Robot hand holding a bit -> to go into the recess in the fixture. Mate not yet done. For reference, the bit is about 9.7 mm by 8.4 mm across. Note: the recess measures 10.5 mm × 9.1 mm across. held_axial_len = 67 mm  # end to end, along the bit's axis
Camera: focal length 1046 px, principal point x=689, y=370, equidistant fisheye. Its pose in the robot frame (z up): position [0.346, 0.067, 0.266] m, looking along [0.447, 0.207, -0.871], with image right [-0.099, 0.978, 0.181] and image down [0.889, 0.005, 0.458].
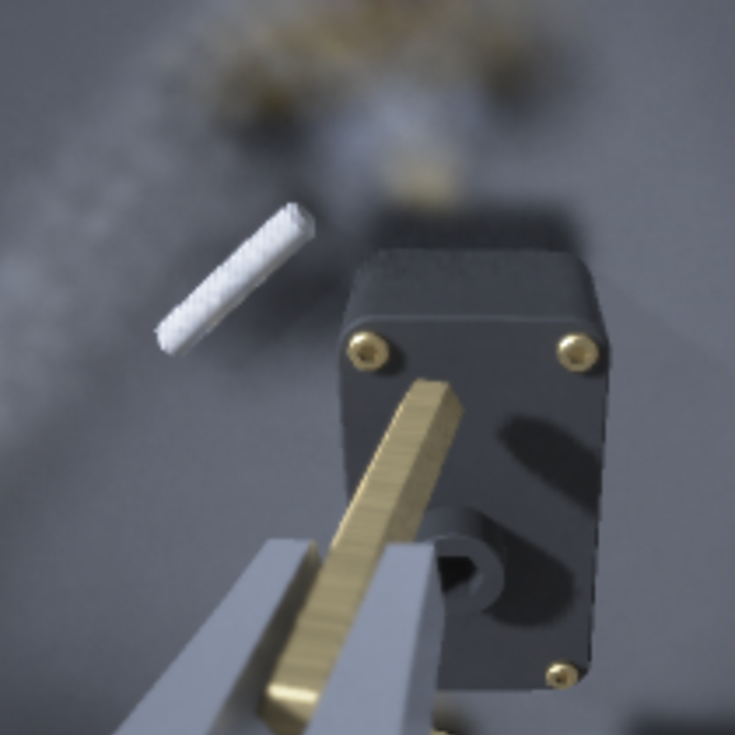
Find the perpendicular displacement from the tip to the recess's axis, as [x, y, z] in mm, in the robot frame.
[34.0, 2.5, 0.0]

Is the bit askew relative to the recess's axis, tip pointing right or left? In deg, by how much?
right, 11°

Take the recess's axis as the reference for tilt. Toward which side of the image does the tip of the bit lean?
Right

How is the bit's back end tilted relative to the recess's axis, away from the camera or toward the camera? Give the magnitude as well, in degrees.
0°

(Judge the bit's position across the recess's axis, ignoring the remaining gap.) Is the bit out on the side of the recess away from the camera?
No

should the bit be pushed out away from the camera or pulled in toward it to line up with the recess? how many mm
pushed out away from the camera, 34 mm

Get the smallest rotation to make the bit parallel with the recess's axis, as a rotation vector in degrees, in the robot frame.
[-11, 0, 0]

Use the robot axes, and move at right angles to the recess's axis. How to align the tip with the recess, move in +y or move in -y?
+y

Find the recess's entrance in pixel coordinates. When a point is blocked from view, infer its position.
x=454, y=578

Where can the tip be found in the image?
x=433, y=404

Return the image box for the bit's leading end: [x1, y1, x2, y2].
[408, 382, 458, 426]

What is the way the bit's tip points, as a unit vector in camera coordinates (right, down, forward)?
[0.00, -0.44, 0.90]

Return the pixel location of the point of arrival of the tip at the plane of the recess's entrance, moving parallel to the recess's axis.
x=433, y=400
